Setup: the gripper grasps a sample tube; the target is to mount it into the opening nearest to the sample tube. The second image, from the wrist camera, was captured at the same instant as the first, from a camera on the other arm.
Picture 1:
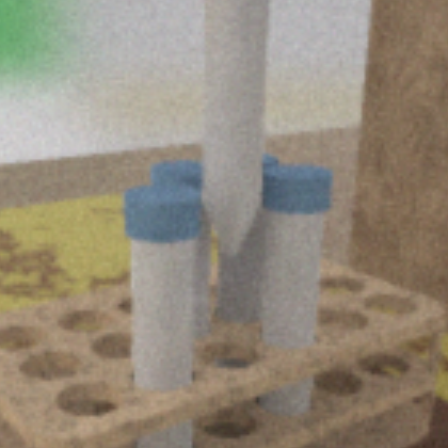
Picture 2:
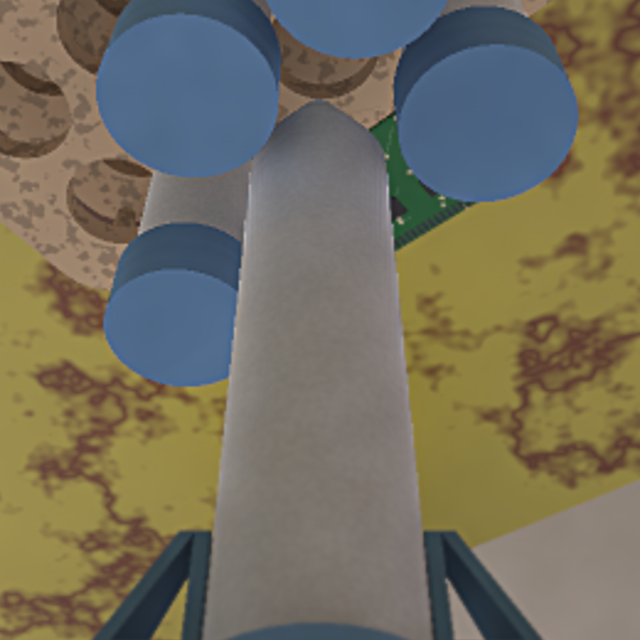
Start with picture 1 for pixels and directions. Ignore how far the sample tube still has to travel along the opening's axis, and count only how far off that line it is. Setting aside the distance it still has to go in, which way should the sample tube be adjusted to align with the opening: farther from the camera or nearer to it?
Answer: Nearer
